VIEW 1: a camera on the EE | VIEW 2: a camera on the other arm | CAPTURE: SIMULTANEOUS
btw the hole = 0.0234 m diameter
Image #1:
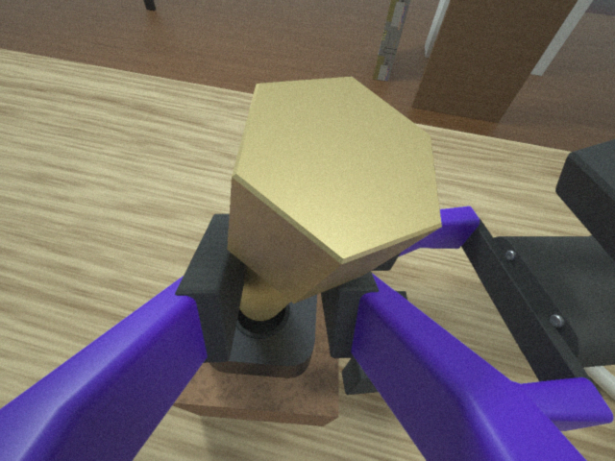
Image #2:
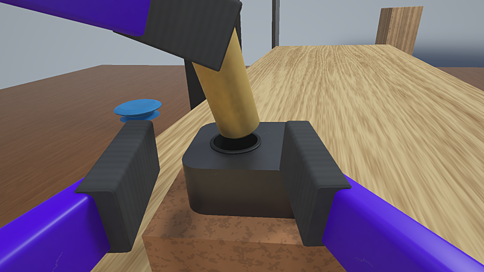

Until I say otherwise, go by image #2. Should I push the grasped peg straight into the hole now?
No. Swing the grasped peg's back end 13° to the right and 11° further from the camera, pivoting on its bottom. Move the grasped peg 2.8 mm to the left. Then guide it straight in.
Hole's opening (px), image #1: [261, 309]
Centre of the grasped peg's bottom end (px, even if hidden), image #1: [260, 297]
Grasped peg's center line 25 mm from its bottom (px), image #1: [268, 284]
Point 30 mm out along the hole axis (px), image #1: [255, 279]
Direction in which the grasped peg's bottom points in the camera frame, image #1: [-0.26, 0.40, 0.88]
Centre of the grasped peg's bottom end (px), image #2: [240, 127]
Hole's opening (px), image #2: [235, 139]
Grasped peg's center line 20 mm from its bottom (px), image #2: [229, 94]
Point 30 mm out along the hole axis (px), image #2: [232, 83]
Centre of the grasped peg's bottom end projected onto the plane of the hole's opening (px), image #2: [240, 139]
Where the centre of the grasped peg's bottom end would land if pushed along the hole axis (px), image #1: [261, 303]
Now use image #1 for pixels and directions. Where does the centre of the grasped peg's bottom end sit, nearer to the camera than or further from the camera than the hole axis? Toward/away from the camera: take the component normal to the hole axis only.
Further
